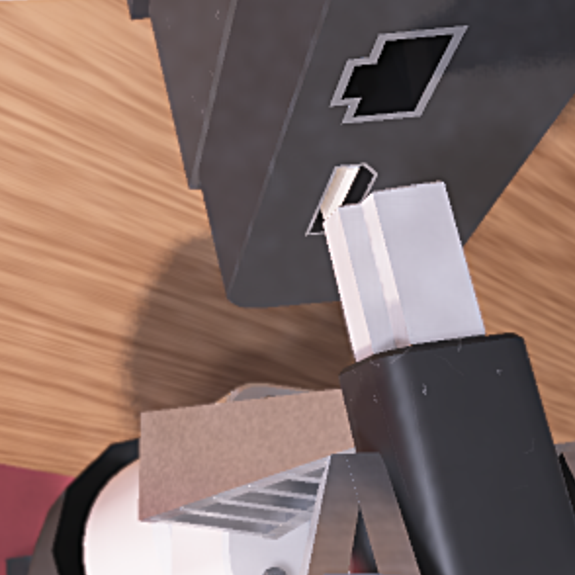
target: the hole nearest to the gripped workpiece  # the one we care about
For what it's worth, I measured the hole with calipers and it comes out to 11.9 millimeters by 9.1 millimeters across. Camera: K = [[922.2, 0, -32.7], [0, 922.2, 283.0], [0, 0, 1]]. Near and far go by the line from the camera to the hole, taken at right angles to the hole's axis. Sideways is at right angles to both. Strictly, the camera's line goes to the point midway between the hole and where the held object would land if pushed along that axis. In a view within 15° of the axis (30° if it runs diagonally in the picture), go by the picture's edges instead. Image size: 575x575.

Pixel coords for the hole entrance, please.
[400, 77]
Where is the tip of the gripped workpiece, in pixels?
[385, 204]
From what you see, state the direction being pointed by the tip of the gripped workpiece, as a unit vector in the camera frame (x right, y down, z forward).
[-0.13, -0.96, 0.25]
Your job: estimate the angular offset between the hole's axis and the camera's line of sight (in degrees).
54
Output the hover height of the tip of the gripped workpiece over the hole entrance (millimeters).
15.7
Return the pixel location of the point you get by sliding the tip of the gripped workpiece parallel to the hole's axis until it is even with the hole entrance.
[343, 86]
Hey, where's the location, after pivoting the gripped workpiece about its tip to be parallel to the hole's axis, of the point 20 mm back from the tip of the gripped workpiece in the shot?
[451, 389]
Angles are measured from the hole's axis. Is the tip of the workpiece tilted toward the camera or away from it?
toward
